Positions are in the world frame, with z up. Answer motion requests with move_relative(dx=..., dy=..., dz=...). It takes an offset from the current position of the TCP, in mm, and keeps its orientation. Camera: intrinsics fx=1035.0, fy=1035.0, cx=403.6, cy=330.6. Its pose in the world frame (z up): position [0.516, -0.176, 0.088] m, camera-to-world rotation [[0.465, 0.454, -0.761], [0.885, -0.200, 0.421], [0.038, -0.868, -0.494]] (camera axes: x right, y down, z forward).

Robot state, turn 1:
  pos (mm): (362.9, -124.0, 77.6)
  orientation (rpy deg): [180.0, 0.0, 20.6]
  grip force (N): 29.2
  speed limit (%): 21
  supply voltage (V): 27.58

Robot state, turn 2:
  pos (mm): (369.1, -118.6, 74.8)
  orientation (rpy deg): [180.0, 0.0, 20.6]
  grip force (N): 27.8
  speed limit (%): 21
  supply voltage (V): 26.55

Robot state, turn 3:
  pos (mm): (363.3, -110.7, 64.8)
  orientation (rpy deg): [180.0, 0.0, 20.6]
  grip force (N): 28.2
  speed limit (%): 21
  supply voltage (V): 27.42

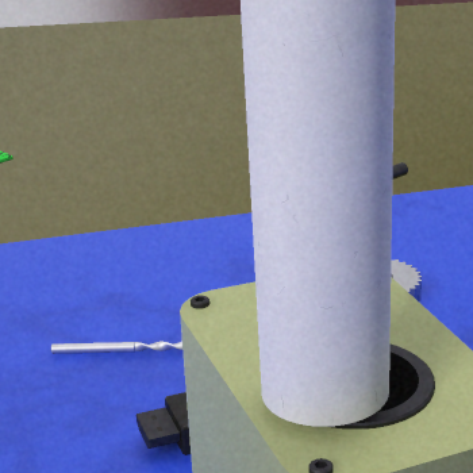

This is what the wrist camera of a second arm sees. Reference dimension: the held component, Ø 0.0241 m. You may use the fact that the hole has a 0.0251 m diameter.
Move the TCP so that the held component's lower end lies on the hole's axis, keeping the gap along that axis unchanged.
move_relative(dx=-2.5, dy=7.3, dz=0.0)
